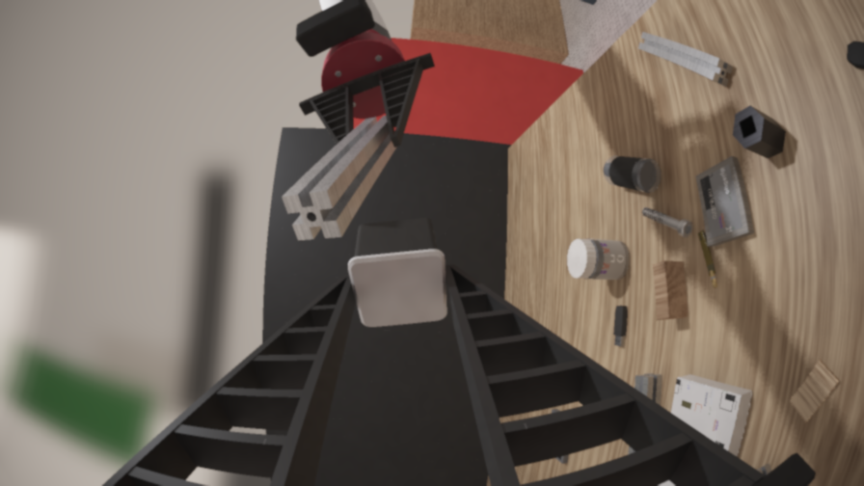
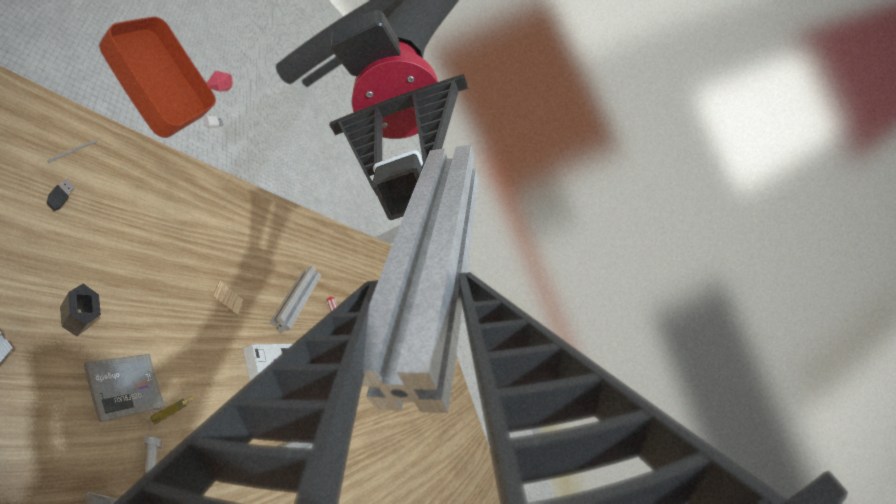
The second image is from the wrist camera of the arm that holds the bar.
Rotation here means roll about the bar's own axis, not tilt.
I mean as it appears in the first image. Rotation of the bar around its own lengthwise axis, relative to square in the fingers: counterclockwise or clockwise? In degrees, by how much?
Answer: 9° clockwise
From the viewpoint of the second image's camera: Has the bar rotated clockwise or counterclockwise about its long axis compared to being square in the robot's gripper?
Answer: counterclockwise
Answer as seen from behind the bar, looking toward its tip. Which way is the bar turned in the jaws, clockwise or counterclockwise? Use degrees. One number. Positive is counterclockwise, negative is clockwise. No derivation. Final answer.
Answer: +9
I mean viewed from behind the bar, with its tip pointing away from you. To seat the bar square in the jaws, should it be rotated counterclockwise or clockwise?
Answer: clockwise
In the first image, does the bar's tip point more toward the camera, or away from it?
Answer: toward
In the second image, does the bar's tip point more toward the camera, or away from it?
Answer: away
